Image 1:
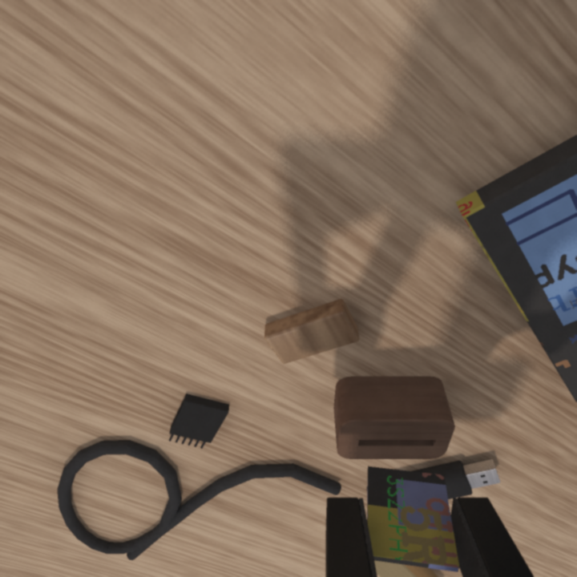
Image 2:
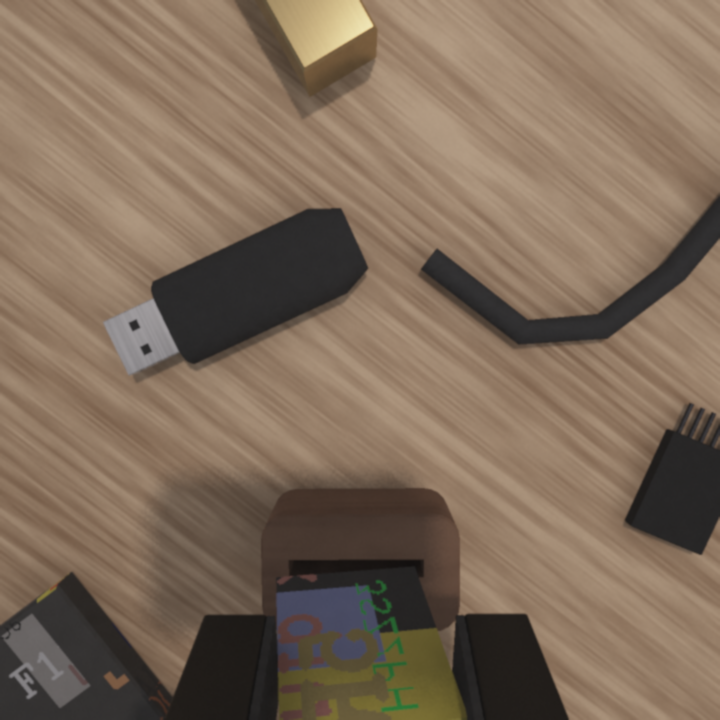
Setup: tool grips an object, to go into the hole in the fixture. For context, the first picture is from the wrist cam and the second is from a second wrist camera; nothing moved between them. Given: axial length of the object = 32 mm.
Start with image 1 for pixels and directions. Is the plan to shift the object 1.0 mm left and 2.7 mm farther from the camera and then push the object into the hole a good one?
Not yet. That move goes the wrong way. Swing the object's rear end 5° right and 15° farther from the camera, pivoting on its leading end. Shift the object 1.0 mm left and 2.7 mm closer to the camera. Then push it straight in.
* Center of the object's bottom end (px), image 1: (405, 472)
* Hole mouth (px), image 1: (396, 443)
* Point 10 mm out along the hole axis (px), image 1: (401, 470)
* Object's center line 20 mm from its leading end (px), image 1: (409, 525)
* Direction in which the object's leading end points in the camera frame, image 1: [0.14, -0.44, 0.89]
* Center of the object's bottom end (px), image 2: (346, 576)
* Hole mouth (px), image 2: (356, 568)
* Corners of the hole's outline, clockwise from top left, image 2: (288, 559), (424, 559), (424, 577), (288, 577)
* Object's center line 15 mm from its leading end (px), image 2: (357, 638)
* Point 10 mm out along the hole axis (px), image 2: (355, 591)
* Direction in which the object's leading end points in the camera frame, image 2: [-0.14, -0.31, 0.94]
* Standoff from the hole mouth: 9.2 mm
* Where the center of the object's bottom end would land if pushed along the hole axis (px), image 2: (347, 556)
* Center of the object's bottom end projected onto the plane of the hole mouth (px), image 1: (400, 447)
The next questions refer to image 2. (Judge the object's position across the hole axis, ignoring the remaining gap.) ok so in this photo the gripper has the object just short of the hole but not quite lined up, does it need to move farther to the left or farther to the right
farther to the right
